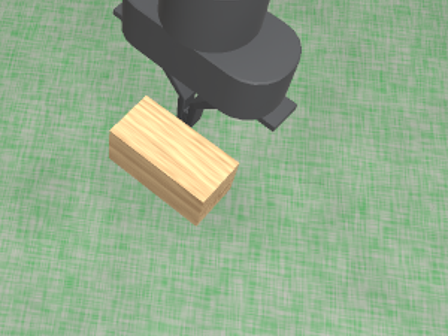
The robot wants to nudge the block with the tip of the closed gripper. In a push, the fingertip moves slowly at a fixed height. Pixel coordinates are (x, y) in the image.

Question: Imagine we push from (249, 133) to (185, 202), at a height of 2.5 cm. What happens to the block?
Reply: It slides, and turns clockwise by about 50° (seen from above).
